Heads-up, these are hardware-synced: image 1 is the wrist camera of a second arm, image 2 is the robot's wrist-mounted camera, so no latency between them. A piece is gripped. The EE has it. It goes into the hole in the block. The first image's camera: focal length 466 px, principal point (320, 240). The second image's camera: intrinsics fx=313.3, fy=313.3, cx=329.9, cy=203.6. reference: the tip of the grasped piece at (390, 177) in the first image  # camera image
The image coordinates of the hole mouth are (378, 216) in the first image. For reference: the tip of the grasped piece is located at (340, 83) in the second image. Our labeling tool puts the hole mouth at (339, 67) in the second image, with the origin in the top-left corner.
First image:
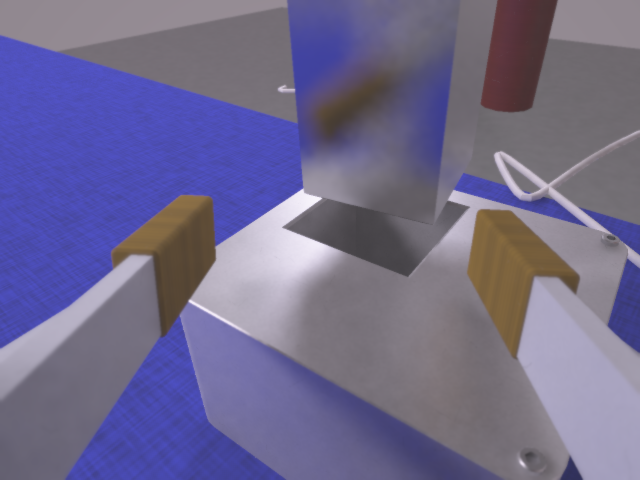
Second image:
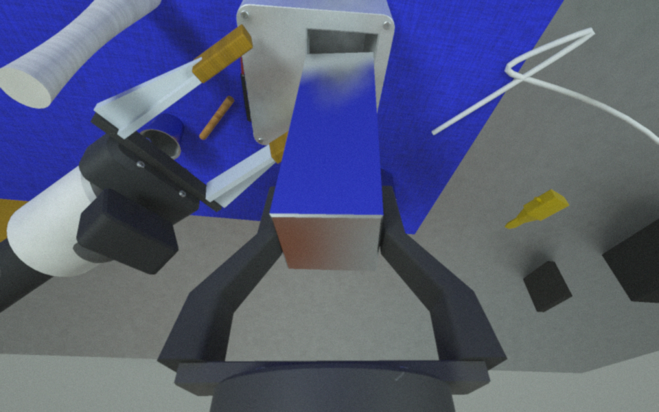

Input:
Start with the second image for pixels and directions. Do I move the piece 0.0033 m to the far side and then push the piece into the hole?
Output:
No. That move goes the wrong way. Tilt the piece's back end 3.6 deg right, pivoting on its tip. Turn it 7.2 deg clockwise, as seen from its back end. Shift the piece 0.0033 m to the near side. Then slide it straight in.

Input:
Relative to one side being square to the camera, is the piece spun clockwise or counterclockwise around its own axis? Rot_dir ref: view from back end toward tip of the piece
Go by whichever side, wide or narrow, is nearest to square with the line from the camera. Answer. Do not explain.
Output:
Counterclockwise

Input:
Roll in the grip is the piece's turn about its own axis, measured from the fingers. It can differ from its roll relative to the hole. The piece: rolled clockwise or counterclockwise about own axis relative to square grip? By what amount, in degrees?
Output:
2.9 deg counterclockwise
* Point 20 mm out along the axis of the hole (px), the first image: (381, 162)
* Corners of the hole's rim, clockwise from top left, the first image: (285, 227), (357, 175), (466, 207), (408, 274)
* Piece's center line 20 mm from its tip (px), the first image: (393, 116)
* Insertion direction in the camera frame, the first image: [0.02, 0.82, 0.57]
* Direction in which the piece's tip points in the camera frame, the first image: [0.05, 0.79, 0.61]
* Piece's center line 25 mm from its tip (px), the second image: (338, 105)
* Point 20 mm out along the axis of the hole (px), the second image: (340, 82)
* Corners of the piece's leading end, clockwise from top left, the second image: (307, 54), (371, 53), (369, 109), (313, 110)
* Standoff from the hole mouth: 0.0154 m
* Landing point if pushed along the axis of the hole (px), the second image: (340, 71)
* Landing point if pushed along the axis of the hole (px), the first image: (387, 219)
